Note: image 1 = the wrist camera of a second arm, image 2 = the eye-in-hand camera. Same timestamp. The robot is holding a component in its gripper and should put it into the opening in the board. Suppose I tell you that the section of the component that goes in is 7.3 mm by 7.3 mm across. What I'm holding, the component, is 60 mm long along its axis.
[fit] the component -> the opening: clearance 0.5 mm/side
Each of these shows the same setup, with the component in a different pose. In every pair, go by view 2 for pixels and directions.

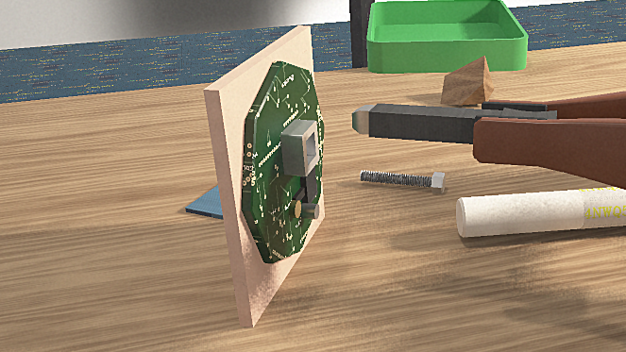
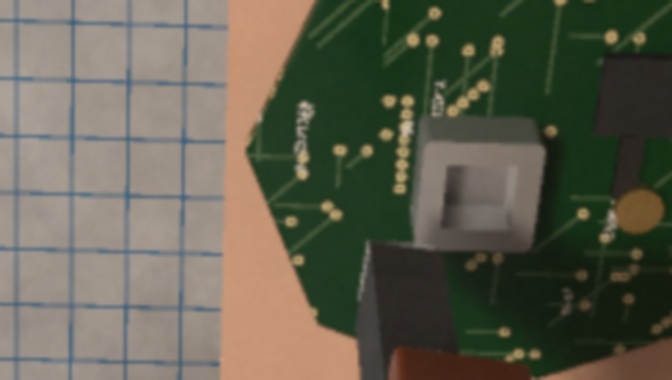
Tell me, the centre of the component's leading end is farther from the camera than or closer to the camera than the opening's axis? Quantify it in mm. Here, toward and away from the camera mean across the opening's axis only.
2.5 mm closer

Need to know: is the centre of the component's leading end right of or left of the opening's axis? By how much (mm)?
10.6 mm left
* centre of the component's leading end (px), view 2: (394, 259)
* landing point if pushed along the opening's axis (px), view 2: (386, 196)

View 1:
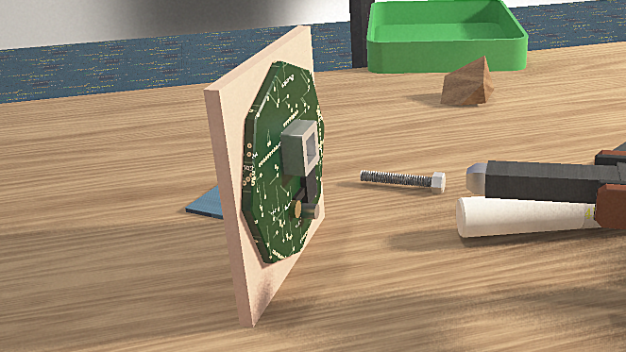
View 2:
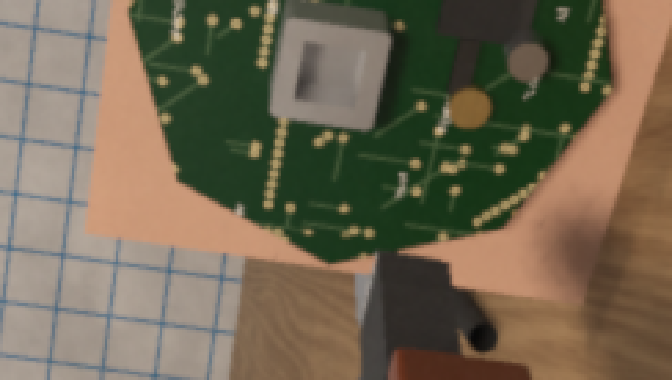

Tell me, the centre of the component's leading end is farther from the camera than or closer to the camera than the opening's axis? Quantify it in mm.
1.6 mm farther

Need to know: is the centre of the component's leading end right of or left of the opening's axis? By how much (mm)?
6.2 mm right
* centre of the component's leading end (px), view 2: (401, 271)
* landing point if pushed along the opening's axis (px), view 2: (377, 81)

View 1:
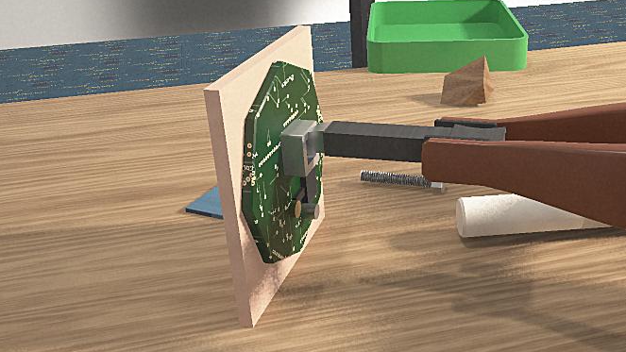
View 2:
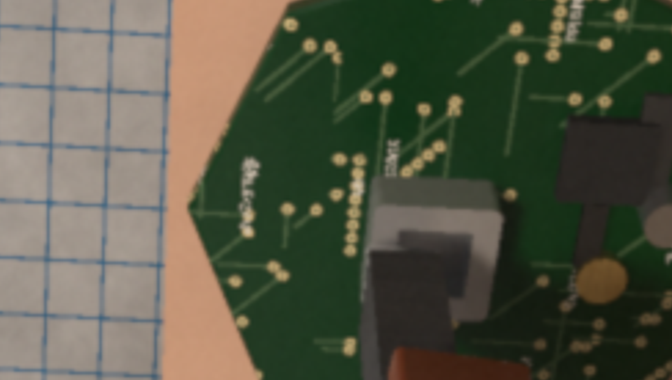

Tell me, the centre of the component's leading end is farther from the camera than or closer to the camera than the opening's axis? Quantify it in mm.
0.7 mm closer

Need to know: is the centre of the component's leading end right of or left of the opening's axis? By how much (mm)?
3.9 mm left
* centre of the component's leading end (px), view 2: (396, 265)
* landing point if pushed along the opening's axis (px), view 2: (396, 264)
